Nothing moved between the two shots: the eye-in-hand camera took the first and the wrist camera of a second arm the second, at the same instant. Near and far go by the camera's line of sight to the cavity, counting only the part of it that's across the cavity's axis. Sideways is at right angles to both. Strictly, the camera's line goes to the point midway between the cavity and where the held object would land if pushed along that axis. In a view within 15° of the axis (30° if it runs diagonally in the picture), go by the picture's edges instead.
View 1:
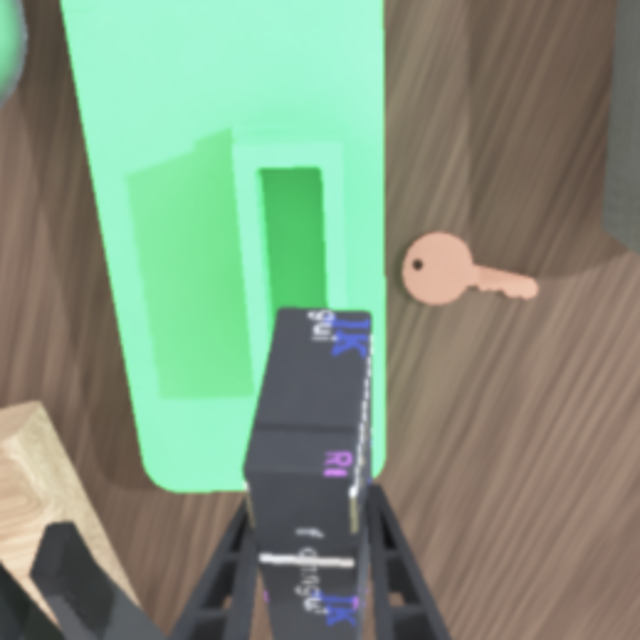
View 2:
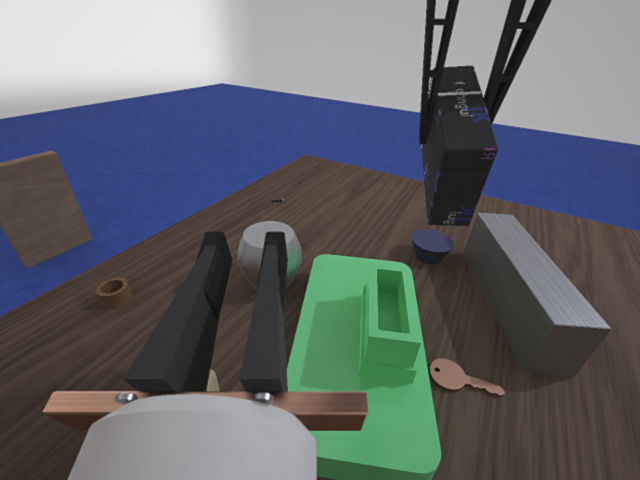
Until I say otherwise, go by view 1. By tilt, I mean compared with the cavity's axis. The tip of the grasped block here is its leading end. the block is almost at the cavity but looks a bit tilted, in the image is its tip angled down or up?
its tip is angled up.

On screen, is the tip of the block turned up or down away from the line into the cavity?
up

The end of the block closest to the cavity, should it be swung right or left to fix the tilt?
It should be swung left.

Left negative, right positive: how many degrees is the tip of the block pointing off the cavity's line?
6.1°

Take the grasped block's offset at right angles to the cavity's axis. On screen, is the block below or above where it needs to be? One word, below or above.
below

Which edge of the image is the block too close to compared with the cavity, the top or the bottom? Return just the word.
bottom

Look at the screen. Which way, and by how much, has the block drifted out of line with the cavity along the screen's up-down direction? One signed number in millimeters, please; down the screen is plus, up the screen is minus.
+9 mm

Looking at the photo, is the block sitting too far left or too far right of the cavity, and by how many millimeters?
Too far right, 10 mm

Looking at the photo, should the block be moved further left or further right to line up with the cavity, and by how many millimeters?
Further left, 10 mm
